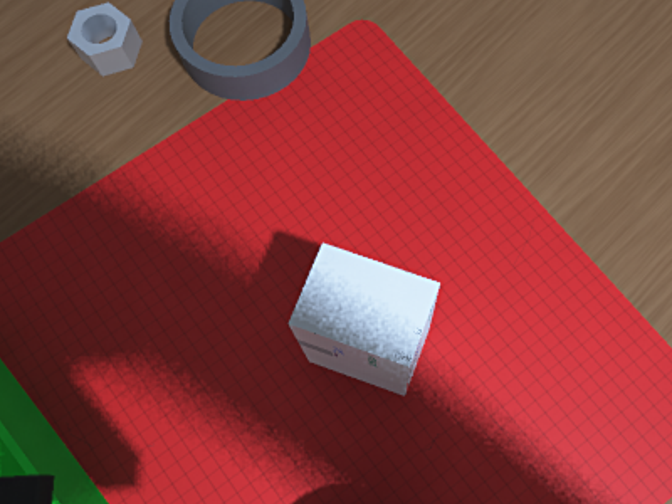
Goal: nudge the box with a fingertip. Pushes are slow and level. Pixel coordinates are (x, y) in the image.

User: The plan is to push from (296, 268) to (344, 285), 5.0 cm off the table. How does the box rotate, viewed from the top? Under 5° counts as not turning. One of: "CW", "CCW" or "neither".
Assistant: CW

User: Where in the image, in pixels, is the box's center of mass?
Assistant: (367, 326)

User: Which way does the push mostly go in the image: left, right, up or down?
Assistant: right
